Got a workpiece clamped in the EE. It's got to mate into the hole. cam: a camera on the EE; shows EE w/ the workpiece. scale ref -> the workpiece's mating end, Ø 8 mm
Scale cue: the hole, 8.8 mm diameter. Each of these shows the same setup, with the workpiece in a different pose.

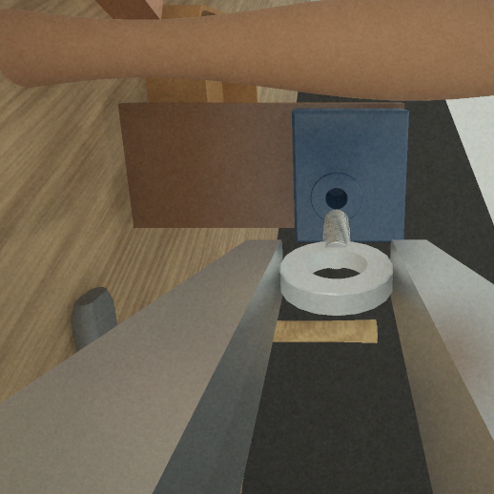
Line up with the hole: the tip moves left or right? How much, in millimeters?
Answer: 0.0 mm
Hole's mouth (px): (336, 198)
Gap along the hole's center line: 24.4 mm

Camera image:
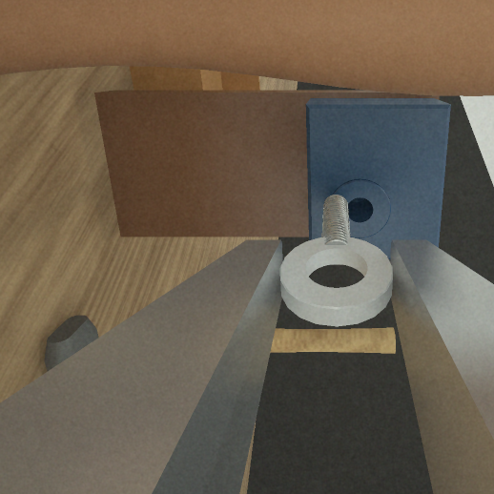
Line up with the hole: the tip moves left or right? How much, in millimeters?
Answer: Right, 7.7 mm
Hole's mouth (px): (359, 210)
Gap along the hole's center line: 0.7 mm

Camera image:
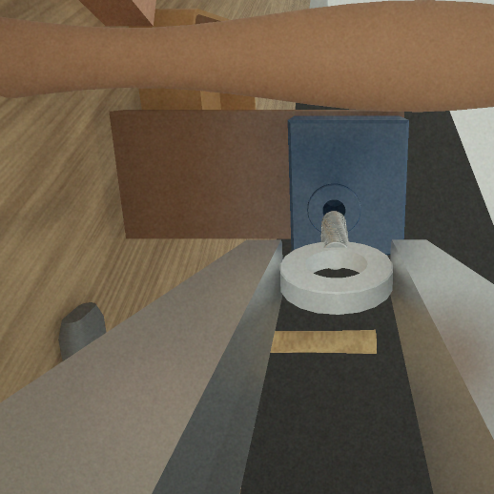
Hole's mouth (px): (334, 210)
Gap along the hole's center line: 18.9 mm

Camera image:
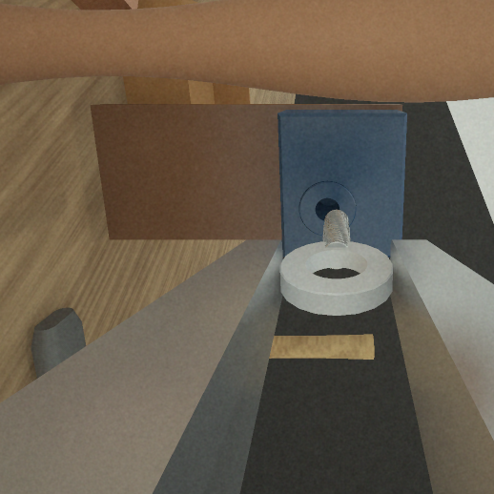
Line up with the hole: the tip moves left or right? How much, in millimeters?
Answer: Left, 3.2 mm
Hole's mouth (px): (327, 209)
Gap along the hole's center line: 10.9 mm

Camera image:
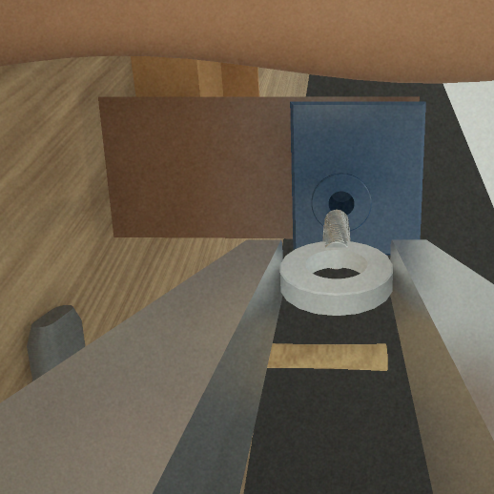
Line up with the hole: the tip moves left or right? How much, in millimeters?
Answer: Right, 1.4 mm
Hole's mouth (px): (341, 203)
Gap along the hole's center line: 4.7 mm

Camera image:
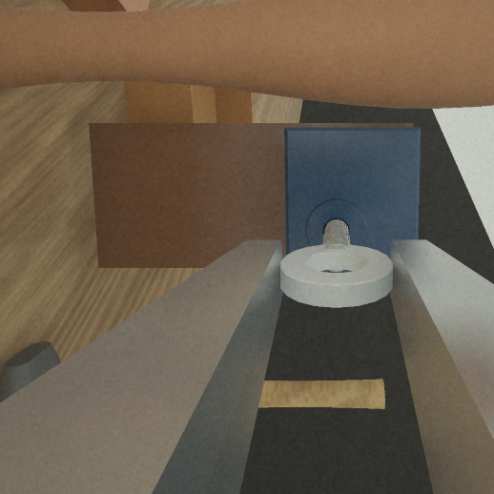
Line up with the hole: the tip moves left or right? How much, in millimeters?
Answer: 0.0 mm
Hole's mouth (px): (336, 230)
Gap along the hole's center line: 0.2 mm

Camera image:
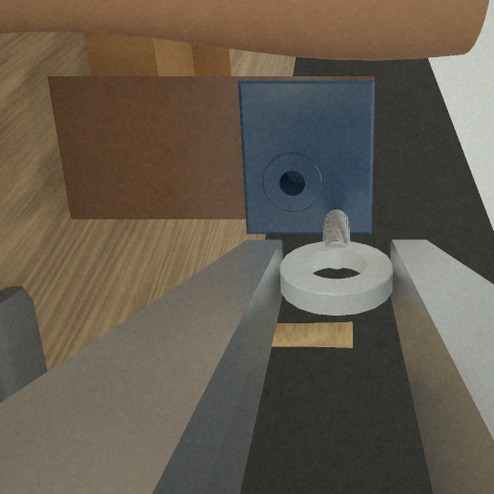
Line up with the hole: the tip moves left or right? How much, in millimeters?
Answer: Left, 16.9 mm
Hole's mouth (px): (292, 183)
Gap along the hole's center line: 6.6 mm

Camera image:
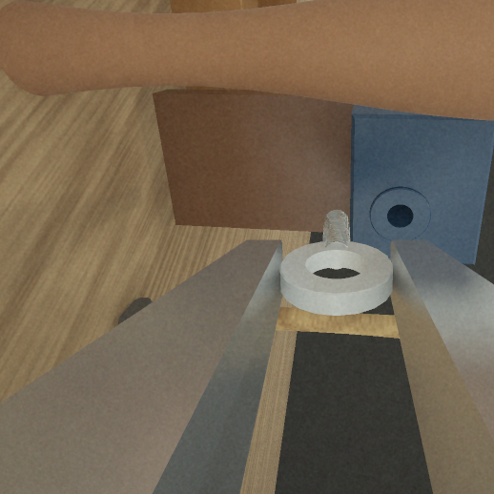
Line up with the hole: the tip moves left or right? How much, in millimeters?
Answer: Right, 21.0 mm
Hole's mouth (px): (400, 216)
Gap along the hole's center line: 5.4 mm
